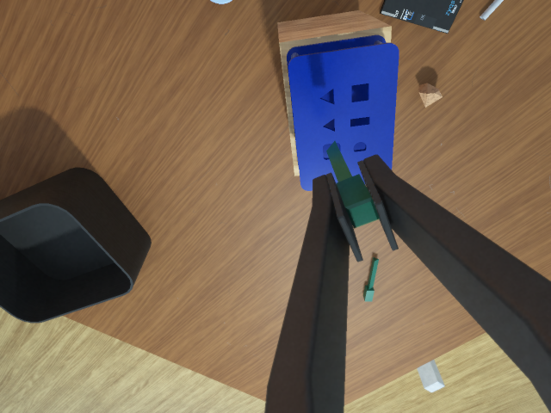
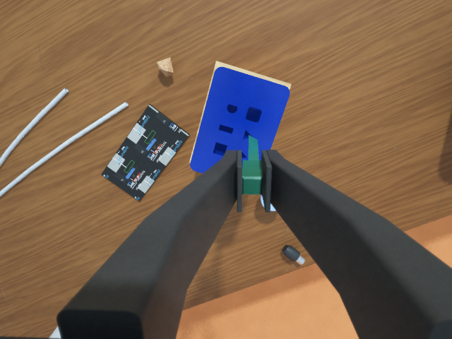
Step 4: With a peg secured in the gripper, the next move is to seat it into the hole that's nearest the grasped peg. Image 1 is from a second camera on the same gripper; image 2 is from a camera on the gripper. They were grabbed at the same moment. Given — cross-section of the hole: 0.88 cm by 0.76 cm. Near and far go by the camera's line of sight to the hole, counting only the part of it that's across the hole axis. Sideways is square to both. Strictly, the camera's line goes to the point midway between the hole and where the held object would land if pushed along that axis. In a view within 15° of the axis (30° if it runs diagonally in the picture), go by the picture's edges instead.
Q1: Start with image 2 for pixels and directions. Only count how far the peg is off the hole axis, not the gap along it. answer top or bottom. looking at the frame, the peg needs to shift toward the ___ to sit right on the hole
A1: bottom
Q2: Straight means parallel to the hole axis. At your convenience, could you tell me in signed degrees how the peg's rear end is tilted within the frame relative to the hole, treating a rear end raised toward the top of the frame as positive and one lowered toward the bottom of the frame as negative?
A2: -6°
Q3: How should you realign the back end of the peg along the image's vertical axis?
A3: Tilt it up
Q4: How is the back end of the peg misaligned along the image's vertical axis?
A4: Tilted down
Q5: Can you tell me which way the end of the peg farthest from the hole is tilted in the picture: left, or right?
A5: Left
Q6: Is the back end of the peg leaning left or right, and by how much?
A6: Left, 2°
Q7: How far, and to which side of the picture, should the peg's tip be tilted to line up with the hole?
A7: 2° to the left
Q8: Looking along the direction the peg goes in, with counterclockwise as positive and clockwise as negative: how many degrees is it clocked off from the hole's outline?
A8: 17°
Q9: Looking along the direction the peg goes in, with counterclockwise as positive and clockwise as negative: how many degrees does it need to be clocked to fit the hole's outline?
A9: -17°
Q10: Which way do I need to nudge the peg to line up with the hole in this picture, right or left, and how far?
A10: Left, 2.7 mm
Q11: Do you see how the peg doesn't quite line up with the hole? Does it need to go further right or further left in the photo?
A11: It needs to go further left.
